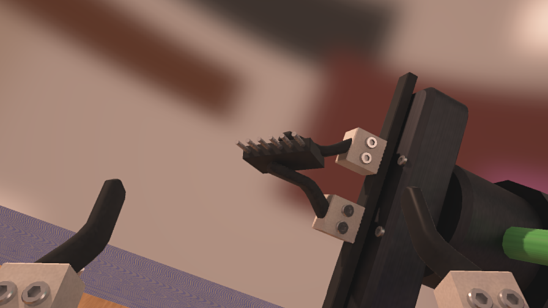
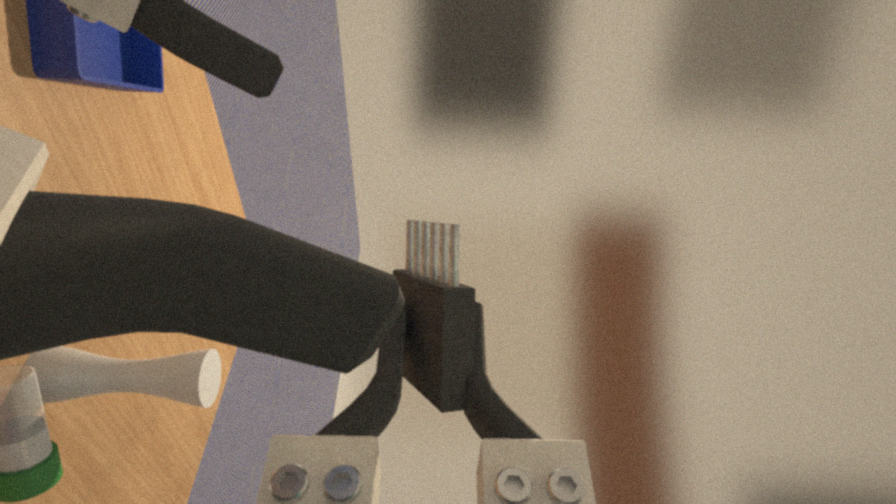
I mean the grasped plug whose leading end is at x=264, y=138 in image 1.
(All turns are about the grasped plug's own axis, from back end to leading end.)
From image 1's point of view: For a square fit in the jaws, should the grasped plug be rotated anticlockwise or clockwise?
clockwise

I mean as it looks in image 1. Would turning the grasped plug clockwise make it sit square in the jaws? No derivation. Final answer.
yes
